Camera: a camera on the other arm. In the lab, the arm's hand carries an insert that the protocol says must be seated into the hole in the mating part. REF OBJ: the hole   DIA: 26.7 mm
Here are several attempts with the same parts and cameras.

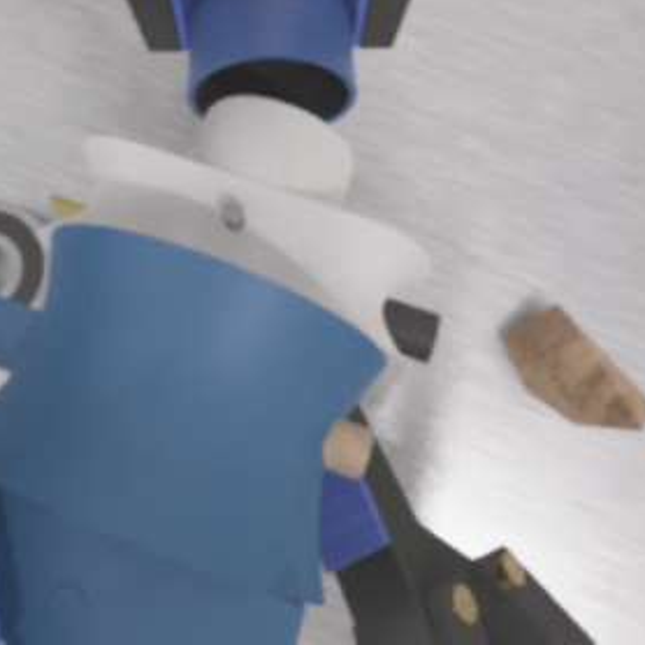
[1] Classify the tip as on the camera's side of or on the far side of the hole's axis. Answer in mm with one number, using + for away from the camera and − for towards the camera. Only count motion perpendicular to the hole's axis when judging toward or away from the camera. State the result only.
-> 1
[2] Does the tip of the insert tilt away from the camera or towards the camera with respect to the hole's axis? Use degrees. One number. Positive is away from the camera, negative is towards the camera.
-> 1
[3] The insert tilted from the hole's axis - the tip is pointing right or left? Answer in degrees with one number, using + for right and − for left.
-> 21

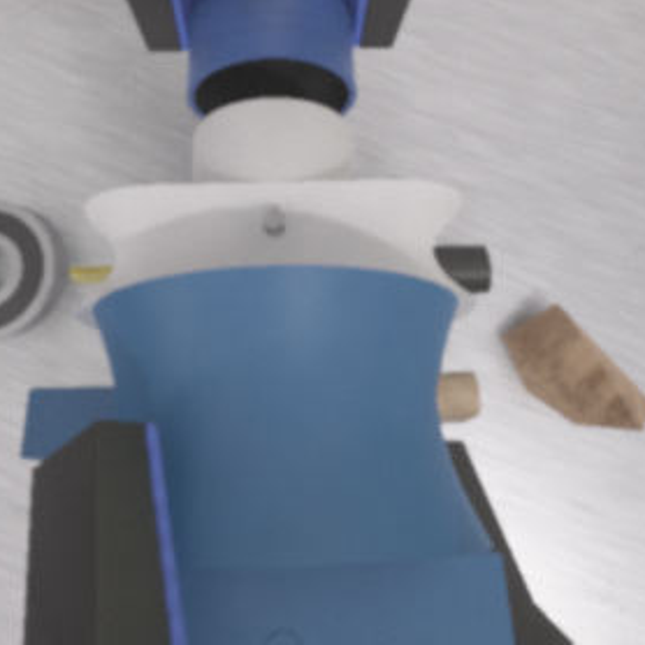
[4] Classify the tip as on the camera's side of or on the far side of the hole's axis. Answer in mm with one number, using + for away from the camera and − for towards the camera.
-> 0
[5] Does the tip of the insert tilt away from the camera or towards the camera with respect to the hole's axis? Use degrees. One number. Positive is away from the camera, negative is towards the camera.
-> 0
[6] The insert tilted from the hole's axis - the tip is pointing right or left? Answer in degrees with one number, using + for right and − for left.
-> 0

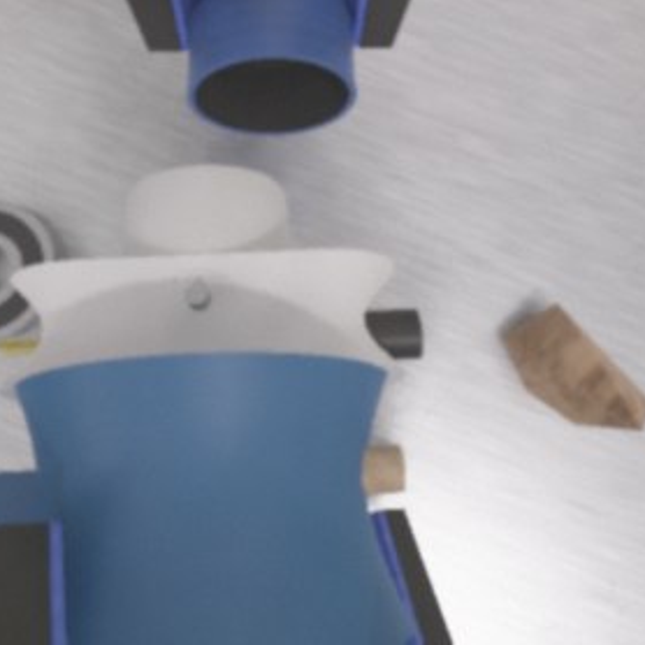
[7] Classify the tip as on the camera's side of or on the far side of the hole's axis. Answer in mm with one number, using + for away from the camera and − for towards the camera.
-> 5
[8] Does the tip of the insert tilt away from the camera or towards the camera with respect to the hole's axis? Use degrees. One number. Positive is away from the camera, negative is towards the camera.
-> 1
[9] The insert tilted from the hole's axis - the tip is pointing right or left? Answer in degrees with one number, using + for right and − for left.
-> -1

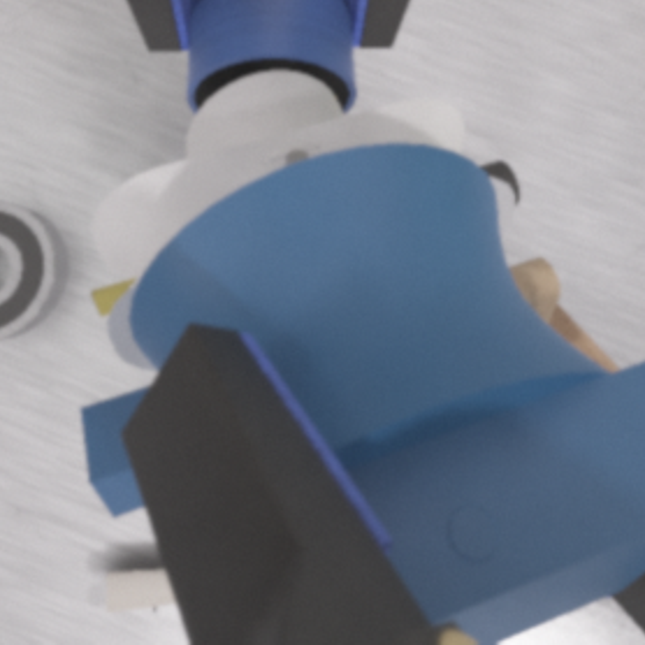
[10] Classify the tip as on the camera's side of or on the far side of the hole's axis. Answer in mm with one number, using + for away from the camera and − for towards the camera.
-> -2
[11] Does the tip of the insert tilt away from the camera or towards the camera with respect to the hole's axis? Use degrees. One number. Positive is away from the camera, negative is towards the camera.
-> 17
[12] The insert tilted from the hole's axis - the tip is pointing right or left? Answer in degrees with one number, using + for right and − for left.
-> -16

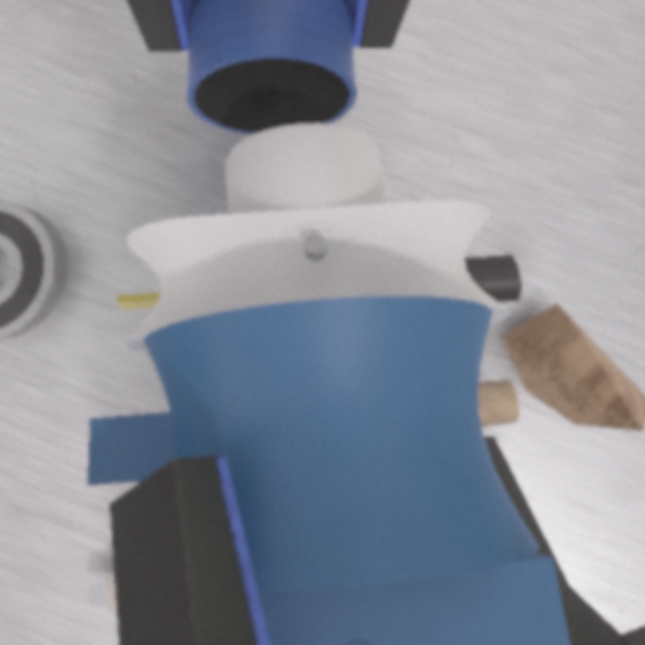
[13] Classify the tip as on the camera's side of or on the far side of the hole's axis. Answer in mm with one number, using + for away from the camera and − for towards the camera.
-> 5
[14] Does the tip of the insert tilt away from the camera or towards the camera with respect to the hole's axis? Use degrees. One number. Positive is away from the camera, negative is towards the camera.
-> -2
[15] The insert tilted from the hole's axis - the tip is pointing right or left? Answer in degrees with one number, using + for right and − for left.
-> -3

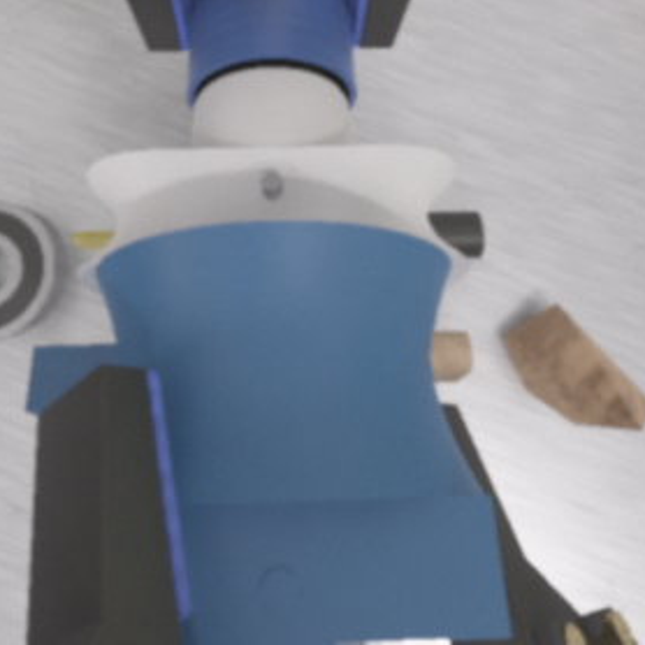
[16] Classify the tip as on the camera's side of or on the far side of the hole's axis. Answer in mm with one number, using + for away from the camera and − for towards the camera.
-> 0
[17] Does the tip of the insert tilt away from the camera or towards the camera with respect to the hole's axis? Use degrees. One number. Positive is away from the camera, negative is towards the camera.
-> 0
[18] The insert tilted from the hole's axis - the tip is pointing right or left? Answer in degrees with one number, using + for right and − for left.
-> 0

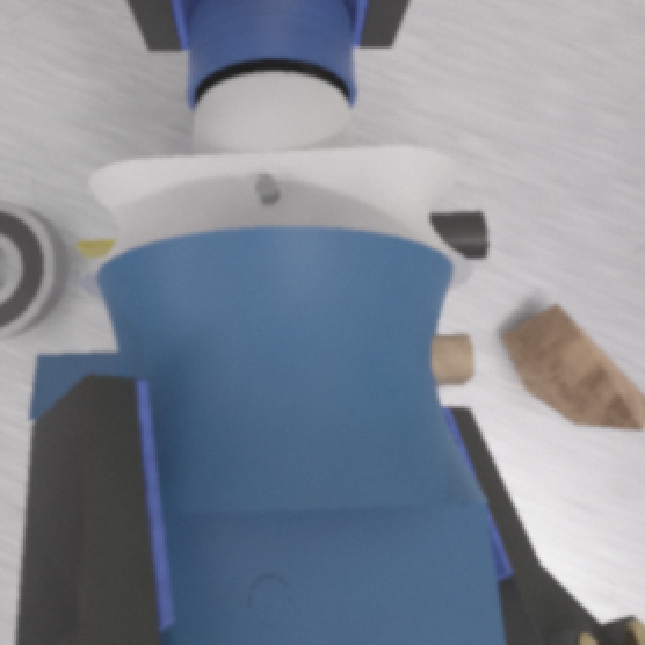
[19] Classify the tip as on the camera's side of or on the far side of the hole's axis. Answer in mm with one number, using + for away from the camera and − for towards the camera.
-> 0
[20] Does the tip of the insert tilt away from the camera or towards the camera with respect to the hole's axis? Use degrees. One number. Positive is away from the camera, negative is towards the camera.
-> 0
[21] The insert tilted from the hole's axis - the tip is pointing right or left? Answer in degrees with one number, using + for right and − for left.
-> 0
